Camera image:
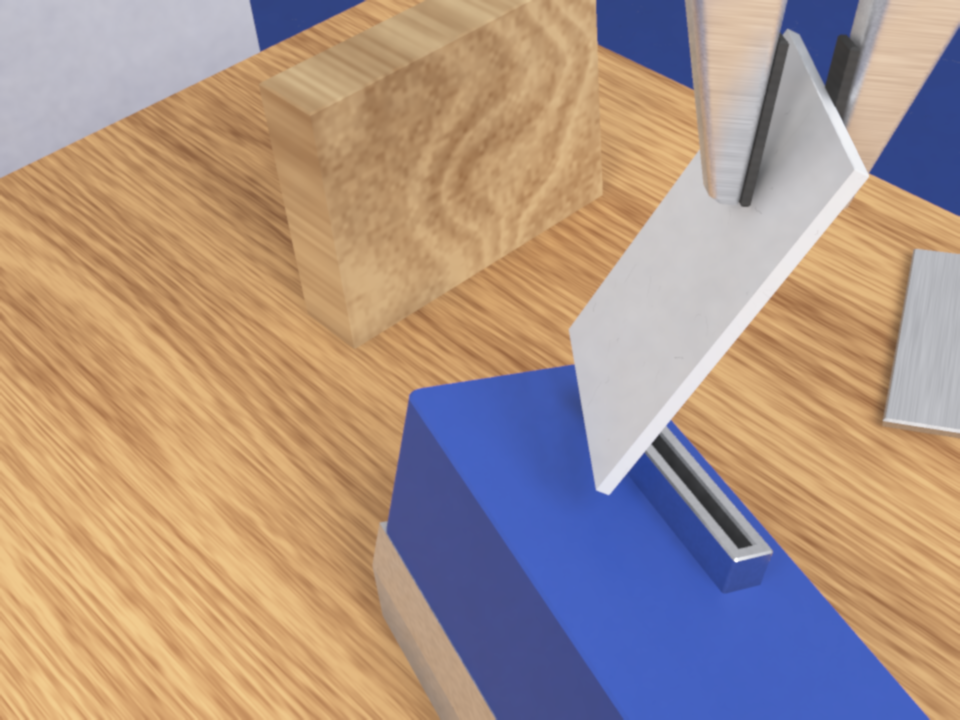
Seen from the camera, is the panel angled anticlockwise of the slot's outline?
No
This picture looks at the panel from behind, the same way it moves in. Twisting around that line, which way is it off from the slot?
Clockwise.
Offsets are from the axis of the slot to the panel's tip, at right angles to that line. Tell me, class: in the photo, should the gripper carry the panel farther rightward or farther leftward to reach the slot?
It should carry it farther rightward.
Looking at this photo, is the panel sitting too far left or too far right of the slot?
It's sitting too far left.
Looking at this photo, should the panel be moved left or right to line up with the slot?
It should be moved right.
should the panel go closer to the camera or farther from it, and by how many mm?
closer to the camera, 5 mm
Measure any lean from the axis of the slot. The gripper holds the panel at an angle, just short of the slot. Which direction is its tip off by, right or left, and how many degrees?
Left, 19.3 degrees
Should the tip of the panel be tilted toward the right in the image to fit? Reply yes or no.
yes
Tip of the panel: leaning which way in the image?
Left
